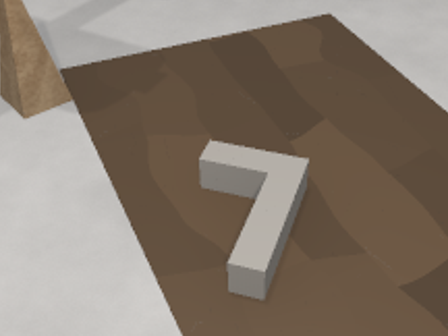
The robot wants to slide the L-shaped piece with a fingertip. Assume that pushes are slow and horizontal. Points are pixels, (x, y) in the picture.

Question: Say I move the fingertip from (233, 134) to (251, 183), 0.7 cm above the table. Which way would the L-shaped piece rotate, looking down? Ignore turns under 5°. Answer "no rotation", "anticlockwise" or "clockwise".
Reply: no rotation
